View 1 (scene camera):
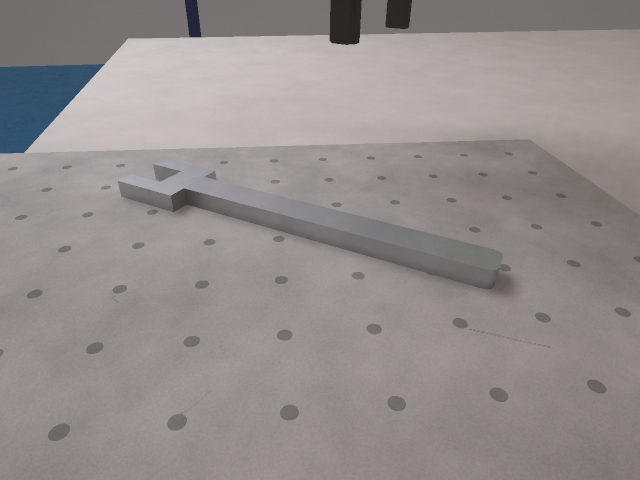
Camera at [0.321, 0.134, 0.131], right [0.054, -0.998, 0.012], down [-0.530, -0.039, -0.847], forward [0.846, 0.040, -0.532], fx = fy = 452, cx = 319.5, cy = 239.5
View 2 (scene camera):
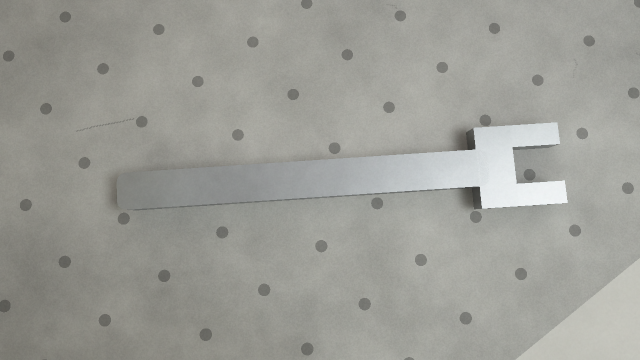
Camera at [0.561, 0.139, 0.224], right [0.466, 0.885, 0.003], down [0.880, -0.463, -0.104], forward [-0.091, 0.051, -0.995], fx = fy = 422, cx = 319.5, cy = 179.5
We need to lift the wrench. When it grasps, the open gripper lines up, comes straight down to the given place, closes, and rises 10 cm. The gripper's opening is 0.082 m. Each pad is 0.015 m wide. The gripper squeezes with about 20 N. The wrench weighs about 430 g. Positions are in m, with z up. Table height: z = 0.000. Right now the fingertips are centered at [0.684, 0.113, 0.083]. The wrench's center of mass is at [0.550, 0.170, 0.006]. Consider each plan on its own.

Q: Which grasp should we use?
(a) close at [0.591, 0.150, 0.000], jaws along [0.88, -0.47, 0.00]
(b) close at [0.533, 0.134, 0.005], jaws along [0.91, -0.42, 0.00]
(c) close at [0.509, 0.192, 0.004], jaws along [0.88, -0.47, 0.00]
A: (b)

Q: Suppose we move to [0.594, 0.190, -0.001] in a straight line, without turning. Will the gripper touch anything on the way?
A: Yes.

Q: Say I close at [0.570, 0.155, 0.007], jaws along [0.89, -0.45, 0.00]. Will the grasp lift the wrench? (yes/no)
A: yes

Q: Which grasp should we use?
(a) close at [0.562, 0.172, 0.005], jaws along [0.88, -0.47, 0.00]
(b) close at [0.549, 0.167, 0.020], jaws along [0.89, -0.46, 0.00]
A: (a)

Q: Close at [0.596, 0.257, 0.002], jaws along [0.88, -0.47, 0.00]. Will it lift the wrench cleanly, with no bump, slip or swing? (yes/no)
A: no

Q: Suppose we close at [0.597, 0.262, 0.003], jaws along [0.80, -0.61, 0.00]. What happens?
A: It swings in the fingers, since they grip too far from its center of mass.

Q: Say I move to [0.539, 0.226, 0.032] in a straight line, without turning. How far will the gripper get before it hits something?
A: All the way

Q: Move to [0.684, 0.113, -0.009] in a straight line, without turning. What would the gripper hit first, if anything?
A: The table

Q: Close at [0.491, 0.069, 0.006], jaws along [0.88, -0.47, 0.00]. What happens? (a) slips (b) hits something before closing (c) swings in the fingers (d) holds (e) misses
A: c

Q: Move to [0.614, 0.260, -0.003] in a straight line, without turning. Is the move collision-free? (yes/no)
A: no
